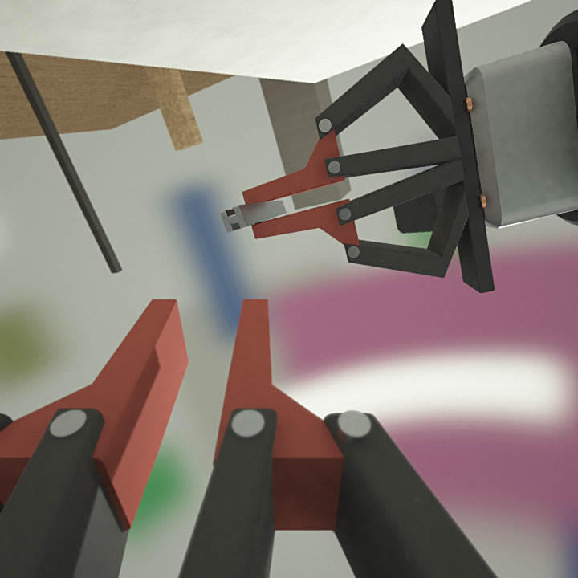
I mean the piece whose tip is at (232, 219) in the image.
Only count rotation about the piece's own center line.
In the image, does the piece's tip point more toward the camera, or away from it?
toward
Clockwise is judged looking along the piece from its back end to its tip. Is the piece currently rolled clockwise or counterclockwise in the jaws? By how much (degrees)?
clockwise, 5°
